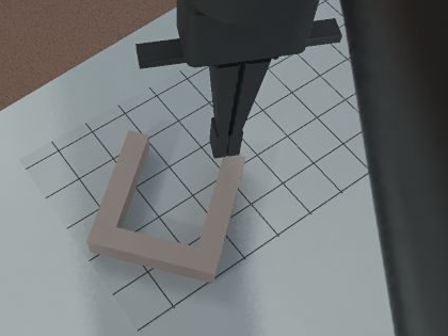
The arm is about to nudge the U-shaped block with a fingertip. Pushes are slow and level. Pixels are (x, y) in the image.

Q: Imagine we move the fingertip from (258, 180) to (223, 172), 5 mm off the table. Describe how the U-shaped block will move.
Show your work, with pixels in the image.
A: In the image, it goes mostly left.
The center of mass is at (165, 214).
The push's line passes above the center of mass.
Pushing left, above the center of mass, turns it counterclockwise.
Answer: It slides, and turns counterclockwise by about 15° (seen from above).
